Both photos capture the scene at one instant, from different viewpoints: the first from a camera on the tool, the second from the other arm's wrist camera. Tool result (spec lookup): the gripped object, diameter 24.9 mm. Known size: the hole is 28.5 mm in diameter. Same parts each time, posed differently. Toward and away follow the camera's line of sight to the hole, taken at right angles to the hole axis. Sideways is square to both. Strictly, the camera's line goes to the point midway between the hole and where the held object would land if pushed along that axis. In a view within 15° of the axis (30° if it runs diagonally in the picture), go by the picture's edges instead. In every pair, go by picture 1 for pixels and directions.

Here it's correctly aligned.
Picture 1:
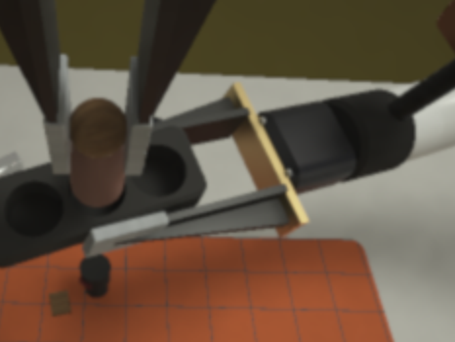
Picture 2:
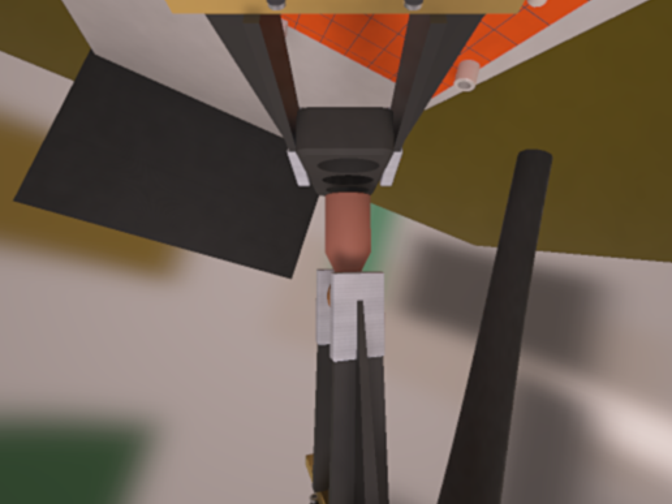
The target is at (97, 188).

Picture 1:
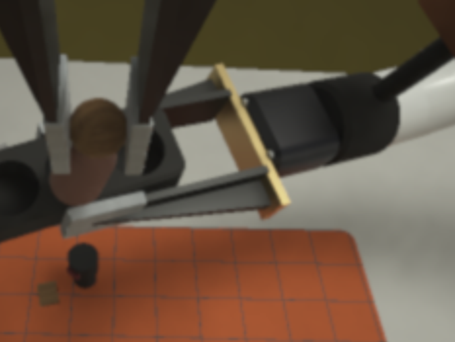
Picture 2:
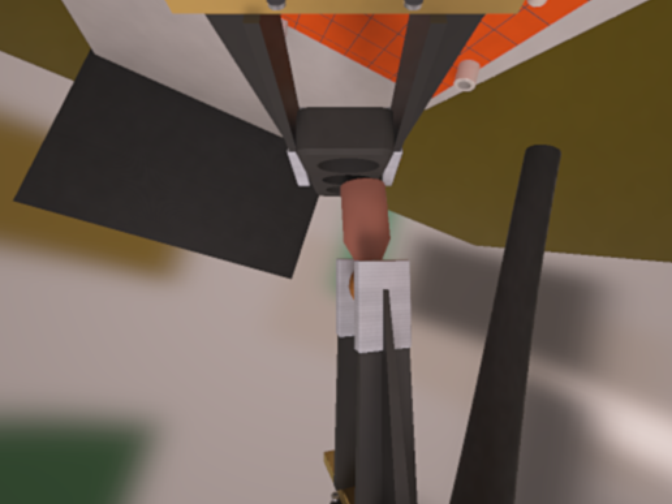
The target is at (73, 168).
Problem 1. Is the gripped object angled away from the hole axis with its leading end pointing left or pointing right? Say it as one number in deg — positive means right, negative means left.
-11
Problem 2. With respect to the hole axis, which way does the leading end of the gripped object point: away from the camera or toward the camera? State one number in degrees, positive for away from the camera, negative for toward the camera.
+1
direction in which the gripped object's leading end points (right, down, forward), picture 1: [-0.20, 0.33, 0.92]

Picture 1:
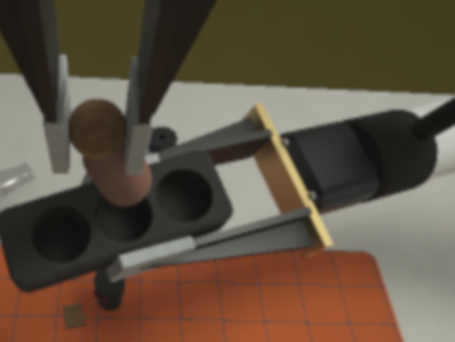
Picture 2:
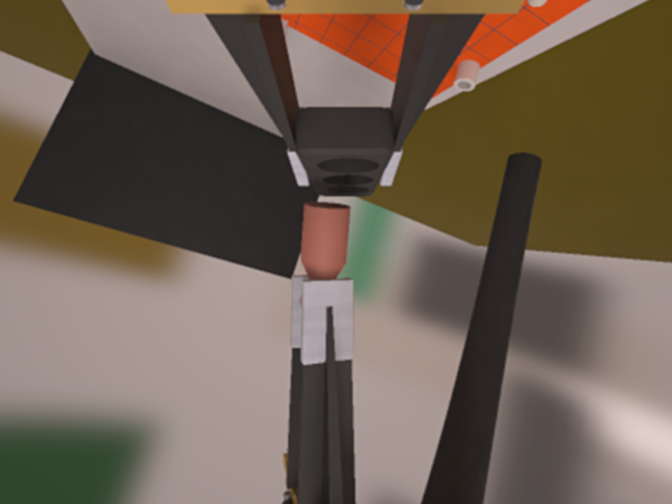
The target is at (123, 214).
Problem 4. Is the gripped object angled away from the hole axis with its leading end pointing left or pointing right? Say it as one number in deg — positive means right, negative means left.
+14
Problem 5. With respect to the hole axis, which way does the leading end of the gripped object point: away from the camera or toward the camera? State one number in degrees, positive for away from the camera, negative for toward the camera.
+3
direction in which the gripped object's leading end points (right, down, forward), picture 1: [0.24, 0.32, 0.92]

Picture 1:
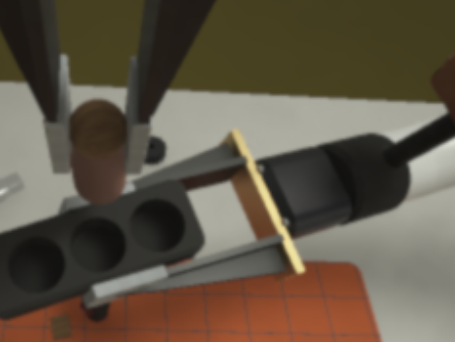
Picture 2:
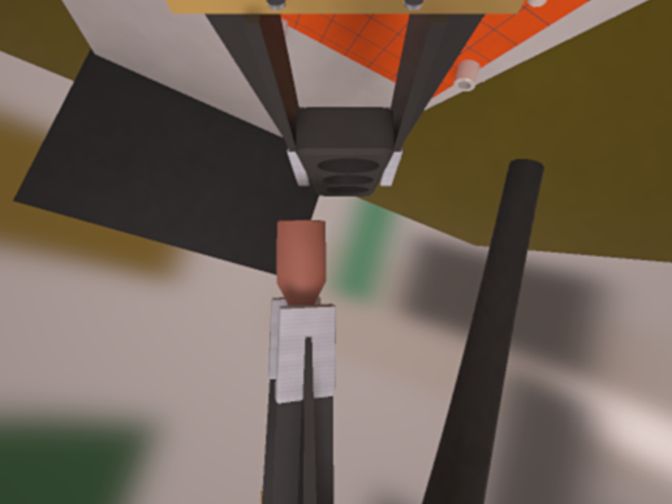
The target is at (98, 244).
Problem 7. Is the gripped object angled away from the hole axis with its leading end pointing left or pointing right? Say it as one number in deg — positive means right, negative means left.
+1
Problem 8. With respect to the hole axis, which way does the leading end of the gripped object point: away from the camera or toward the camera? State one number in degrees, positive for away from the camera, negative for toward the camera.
+1
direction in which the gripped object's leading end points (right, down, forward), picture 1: [0.01, 0.30, 0.95]

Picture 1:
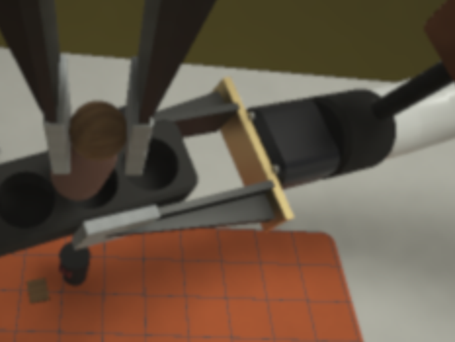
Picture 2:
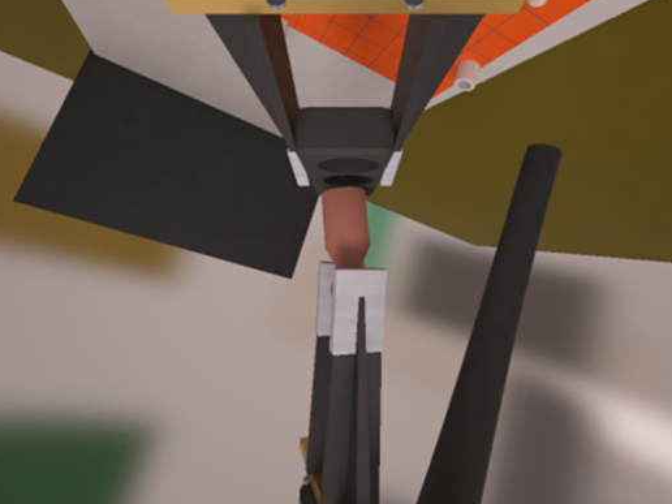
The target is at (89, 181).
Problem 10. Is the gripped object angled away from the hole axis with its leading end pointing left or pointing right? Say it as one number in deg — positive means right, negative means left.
-7
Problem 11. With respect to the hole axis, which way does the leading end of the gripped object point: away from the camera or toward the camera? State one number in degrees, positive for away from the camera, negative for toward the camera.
+2
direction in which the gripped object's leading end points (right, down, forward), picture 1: [-0.19, 0.25, 0.95]

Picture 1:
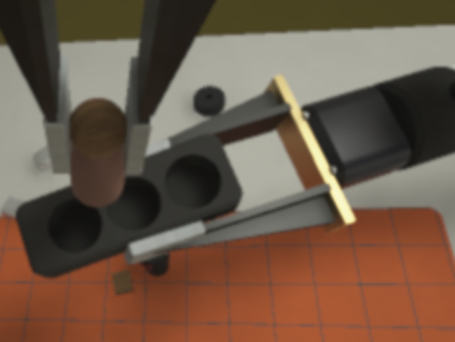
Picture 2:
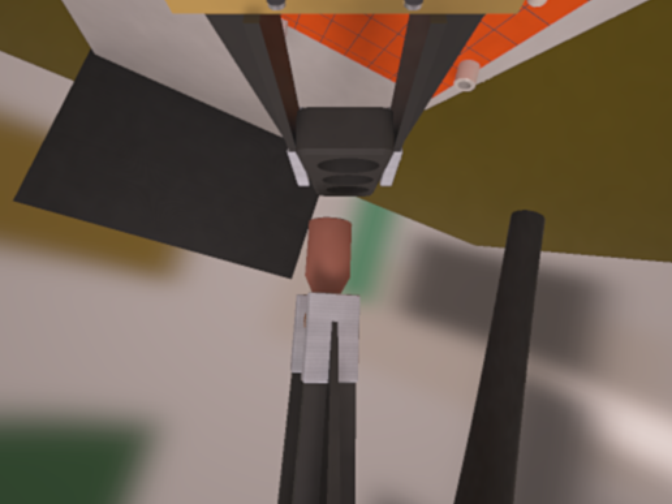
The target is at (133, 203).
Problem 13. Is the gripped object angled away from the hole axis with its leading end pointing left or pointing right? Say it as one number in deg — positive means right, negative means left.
-11
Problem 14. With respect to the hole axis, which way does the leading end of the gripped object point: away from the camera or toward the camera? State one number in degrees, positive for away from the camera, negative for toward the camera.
-1
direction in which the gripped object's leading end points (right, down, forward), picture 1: [-0.02, 0.33, 0.94]
